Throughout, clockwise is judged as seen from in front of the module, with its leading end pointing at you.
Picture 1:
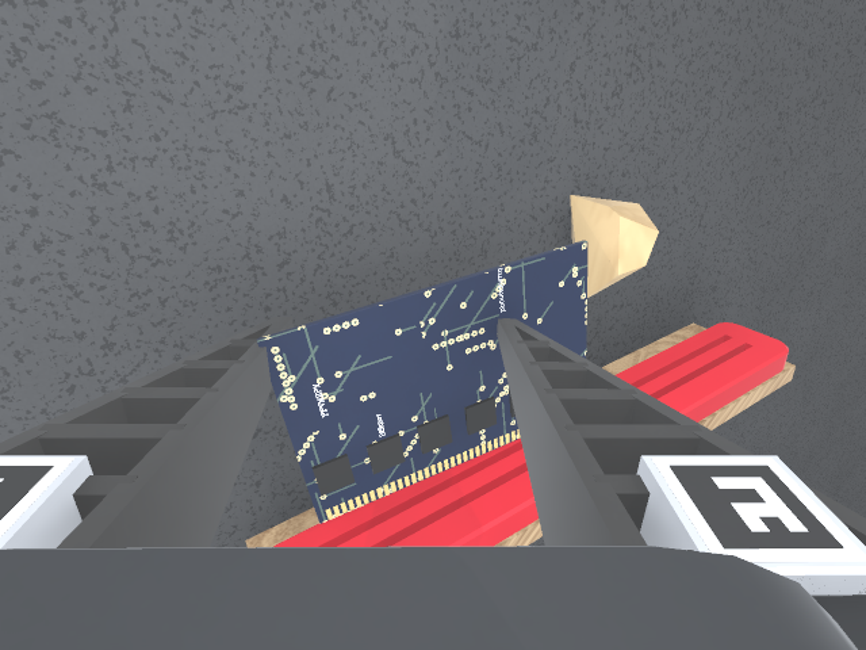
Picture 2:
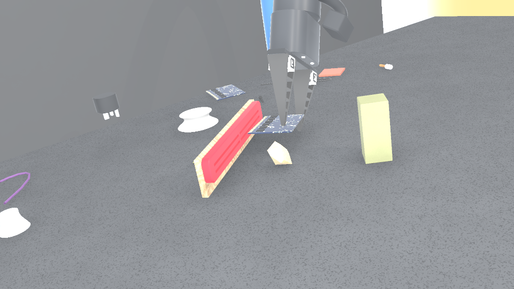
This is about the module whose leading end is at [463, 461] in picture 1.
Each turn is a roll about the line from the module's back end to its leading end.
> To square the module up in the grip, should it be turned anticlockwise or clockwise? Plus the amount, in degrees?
23 degrees anticlockwise
